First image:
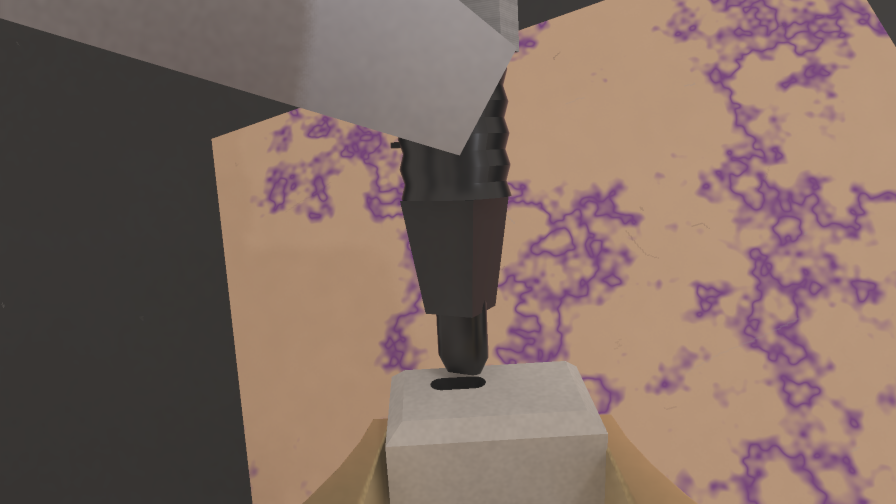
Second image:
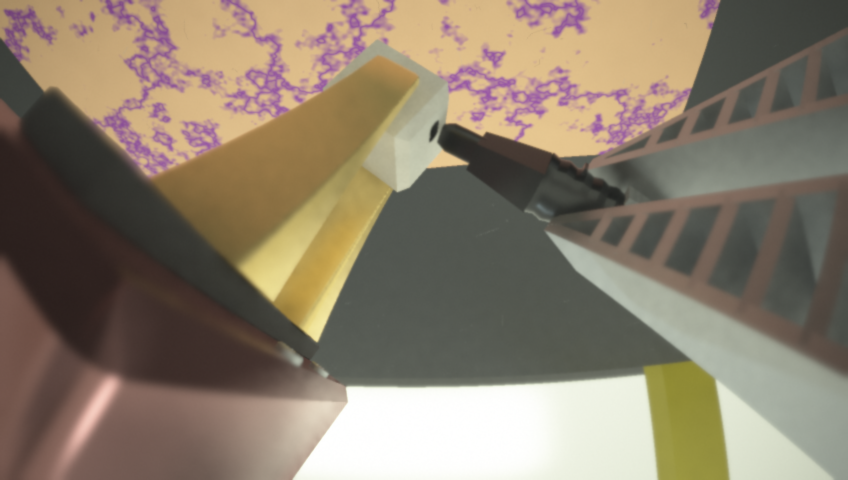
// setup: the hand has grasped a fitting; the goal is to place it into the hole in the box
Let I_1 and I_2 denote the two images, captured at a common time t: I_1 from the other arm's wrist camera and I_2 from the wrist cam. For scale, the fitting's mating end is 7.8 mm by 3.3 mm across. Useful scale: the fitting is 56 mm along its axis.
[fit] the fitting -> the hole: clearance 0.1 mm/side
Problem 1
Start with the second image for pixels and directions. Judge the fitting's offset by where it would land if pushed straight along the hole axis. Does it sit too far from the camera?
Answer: Yes.
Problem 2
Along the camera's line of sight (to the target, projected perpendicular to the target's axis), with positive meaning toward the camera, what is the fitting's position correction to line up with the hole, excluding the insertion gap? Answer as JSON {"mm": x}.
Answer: {"mm": 1.4}
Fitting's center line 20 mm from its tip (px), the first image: [457, 234]
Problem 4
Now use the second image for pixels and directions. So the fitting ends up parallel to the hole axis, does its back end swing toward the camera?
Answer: Yes
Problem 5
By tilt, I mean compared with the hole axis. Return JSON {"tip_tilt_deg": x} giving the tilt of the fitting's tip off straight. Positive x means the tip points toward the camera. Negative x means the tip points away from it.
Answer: {"tip_tilt_deg": 4}
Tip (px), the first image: [463, 371]
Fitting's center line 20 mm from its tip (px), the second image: [518, 171]
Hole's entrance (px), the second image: [434, 131]
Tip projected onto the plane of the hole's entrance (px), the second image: [436, 130]
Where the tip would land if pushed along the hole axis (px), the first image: [464, 378]
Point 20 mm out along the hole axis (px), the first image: [452, 250]
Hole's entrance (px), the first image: [458, 383]
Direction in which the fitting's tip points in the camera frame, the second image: [-0.88, -0.46, 0.11]
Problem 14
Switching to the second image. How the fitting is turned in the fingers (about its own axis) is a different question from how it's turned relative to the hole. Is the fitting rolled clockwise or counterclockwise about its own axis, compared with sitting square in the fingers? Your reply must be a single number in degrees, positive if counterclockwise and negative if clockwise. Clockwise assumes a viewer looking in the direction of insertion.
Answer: -31
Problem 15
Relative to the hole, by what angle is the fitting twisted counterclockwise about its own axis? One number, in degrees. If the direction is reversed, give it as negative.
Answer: -31
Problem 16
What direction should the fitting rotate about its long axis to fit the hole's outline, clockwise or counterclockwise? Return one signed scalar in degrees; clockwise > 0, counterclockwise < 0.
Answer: -31
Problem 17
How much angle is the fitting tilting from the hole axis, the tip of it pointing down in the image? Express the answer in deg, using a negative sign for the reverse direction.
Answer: +9
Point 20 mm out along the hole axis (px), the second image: [505, 181]
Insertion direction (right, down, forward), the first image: [0.04, 0.95, 0.31]
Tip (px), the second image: [440, 133]
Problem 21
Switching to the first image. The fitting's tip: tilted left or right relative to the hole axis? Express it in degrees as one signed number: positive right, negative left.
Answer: 0
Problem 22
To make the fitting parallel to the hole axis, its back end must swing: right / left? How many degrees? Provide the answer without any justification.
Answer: 0°
